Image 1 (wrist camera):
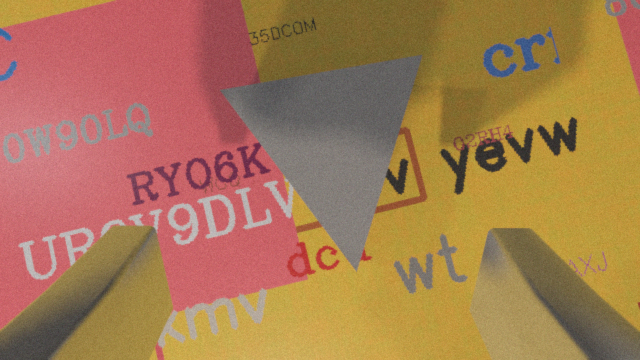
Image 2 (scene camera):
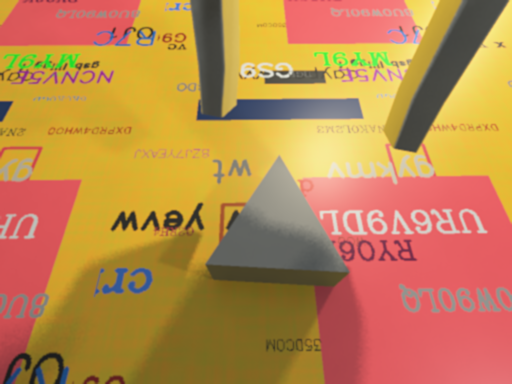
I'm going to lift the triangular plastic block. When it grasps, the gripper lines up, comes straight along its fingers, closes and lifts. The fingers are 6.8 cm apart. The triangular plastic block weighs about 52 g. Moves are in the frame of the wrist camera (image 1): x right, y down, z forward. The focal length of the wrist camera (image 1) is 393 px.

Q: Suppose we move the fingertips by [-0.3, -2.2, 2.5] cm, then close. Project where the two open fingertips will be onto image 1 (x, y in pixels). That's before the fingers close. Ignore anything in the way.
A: [189, 170] and [431, 172]

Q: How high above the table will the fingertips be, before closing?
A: 3.8 cm

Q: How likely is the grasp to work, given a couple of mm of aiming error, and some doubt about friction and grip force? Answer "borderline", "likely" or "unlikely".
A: unlikely
